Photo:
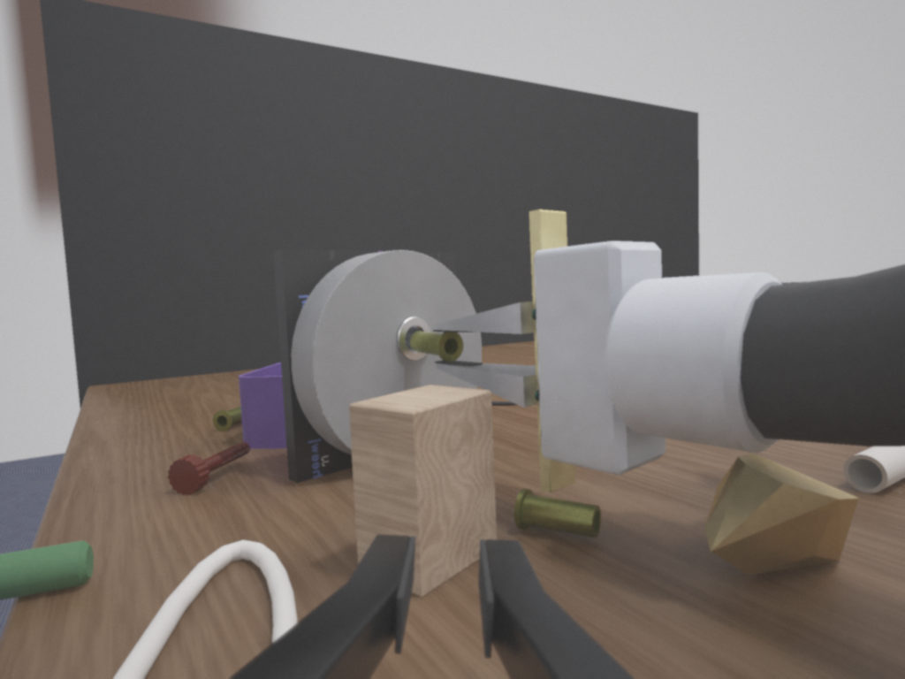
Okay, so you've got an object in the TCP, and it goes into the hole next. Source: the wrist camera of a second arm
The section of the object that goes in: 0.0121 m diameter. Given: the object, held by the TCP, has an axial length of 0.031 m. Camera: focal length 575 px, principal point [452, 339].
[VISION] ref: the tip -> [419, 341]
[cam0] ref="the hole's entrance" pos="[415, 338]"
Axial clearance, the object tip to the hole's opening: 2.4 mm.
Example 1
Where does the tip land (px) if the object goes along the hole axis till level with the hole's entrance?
[416, 341]

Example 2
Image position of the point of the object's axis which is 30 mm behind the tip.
[450, 346]

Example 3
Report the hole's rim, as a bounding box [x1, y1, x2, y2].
[406, 327, 424, 350]

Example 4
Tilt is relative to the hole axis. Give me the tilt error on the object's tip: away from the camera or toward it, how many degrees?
Away from the camera, 7°

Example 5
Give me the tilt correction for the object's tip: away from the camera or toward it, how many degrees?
Toward the camera, 7°

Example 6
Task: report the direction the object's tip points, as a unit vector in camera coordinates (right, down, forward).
[-0.59, -0.08, 0.81]

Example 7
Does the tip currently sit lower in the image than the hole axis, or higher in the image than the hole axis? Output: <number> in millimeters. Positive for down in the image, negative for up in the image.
1.6

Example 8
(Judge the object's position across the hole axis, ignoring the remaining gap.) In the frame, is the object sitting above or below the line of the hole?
Below

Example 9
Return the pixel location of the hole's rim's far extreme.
[424, 339]

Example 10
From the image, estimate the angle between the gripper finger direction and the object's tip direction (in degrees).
5 degrees

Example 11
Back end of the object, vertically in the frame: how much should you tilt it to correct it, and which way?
3°, up

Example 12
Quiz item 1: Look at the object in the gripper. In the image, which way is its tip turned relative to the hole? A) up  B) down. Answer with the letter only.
A
